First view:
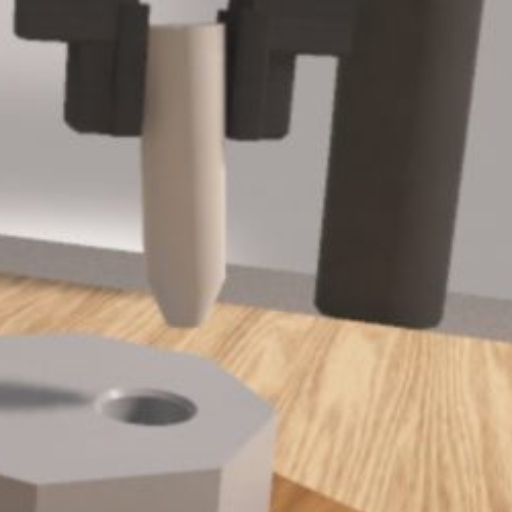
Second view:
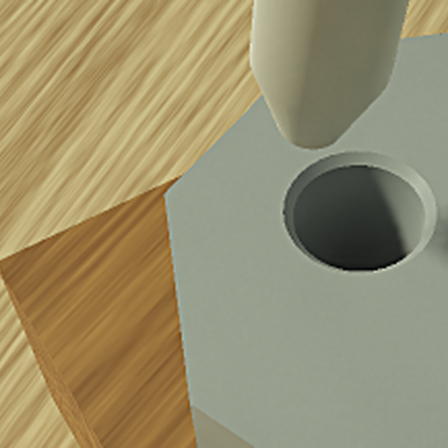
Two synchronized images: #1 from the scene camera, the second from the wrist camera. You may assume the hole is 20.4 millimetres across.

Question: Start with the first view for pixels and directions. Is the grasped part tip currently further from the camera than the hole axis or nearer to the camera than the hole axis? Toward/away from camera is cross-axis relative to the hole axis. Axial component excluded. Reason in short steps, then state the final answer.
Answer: The first view: leading end at (185, 322), hole at (145, 405)
The second view: leading end at (310, 124), hole at (359, 210)
Let g be the gap along the axis, d the offset away from the first view's camera, and s the offset to the right in the first view
s ≈ 7.4 mm
In the first view it looks 19.0 mm out along the axis: 0.94 g + 0.35 d - 0.01 s = 19.0
In the second view it looks 10.7 mm out along the axis: 0.64 g - 0.76 d + 0.11 s = 10.7
Solving: g = 19.1 mm, d = 3.1 mm
Final answer: Further
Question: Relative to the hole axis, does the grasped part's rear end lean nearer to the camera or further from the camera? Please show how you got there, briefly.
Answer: If it were straight, the grasped part would be seen about 74° from end-on
It's seen about 72° from end-on
Its rear end leans 74 - 72 = 2° nearer to the camera, so its leading end points further from the camera
Final answer: Nearer
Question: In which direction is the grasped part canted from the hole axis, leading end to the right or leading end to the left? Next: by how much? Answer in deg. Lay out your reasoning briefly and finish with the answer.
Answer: Leading end at (185, 322)
50 mm back along its center line: (181, 96)
If it were straight, that would be at (203, 96)
The difference has a component of 21.4 px to the left
At about 4.74 px/mm, that's 21.4 / 4.74 = 4.5 mm
Its rear end leans asin(4.5 / 50) = 5° that way, so its leading end points to the right
Final answer: Right, 5°
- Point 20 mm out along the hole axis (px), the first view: (151, 320)
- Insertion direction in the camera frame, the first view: [-0.06, 0.98, 0.21]
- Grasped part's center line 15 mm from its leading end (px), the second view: (325, 32)
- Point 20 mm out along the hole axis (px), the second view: (370, 112)
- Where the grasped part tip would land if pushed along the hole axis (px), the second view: (307, 217)
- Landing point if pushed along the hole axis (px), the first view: (179, 403)
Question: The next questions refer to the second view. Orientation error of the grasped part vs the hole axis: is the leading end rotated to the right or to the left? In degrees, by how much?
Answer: Left, 6°
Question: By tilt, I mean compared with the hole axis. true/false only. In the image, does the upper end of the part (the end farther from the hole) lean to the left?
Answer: false
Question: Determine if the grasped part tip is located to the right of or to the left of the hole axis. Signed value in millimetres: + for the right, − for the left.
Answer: -7.9
